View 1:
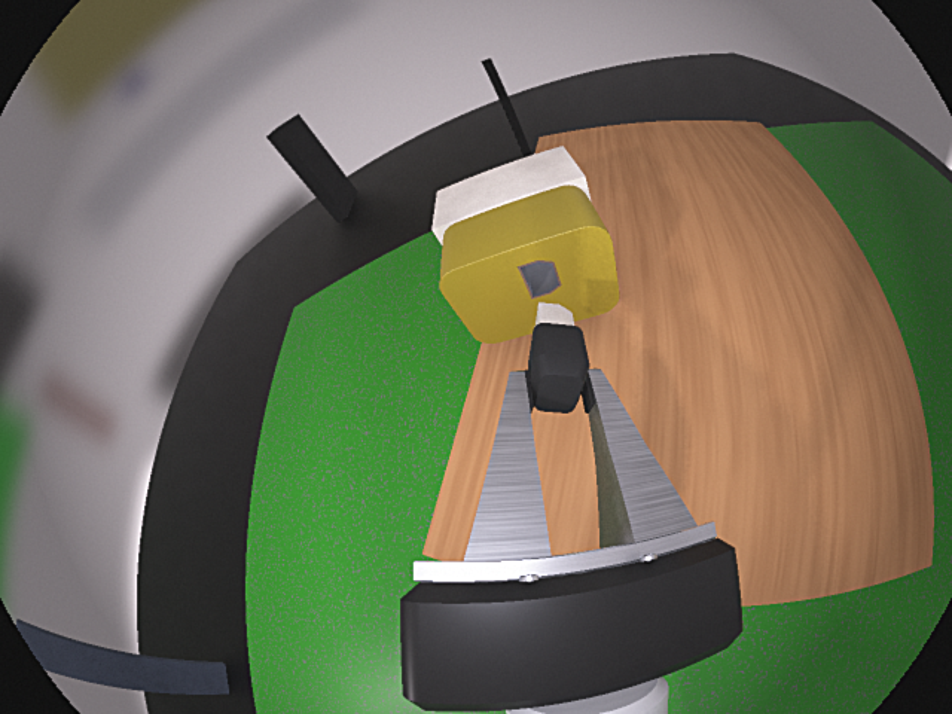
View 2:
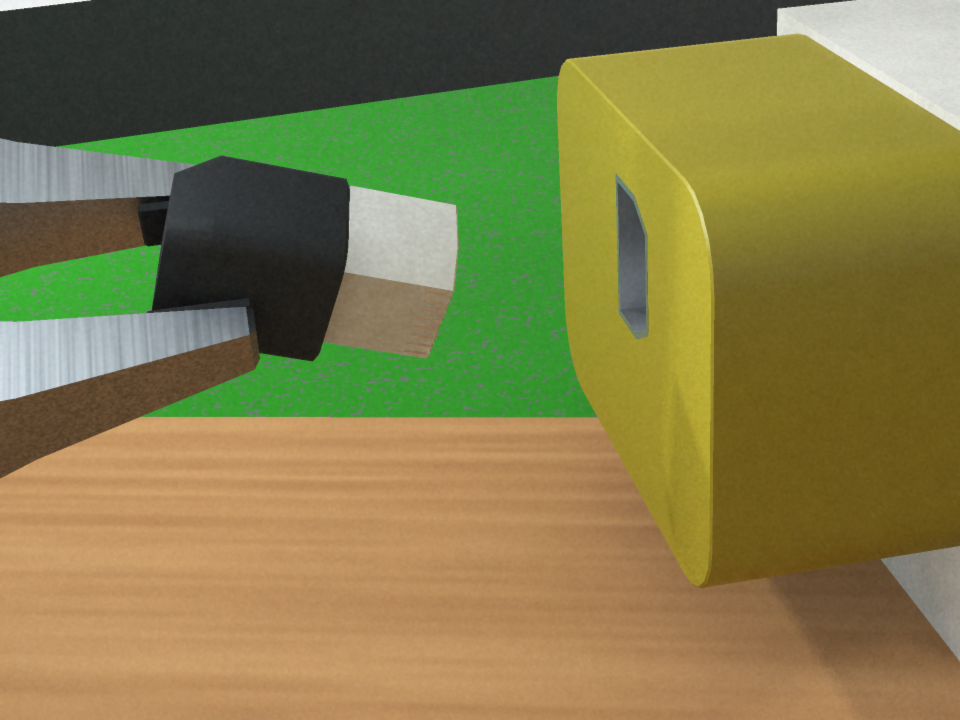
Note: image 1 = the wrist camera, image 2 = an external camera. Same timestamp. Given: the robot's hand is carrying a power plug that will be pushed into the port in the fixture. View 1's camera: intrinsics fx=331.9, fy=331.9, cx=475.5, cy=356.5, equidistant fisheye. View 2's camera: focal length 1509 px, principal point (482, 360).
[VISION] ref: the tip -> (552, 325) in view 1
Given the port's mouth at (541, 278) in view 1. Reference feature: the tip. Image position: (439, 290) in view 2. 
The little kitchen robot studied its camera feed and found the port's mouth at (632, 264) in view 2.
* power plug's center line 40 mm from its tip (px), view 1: (558, 393)
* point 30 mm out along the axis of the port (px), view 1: (552, 326)
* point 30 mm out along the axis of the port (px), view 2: (437, 290)
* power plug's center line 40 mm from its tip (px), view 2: (168, 243)
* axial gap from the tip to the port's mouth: 30 mm
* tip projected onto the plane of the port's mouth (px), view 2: (632, 264)
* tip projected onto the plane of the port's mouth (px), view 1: (541, 278)

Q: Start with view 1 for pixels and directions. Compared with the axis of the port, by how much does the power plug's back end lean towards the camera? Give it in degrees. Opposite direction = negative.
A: +17.2

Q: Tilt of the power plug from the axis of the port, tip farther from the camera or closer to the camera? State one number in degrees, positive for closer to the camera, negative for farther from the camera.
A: -17.2

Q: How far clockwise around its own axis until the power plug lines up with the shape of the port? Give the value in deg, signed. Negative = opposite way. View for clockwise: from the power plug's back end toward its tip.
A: -23.9

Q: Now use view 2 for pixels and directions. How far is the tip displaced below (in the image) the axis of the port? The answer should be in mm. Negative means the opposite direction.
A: 0
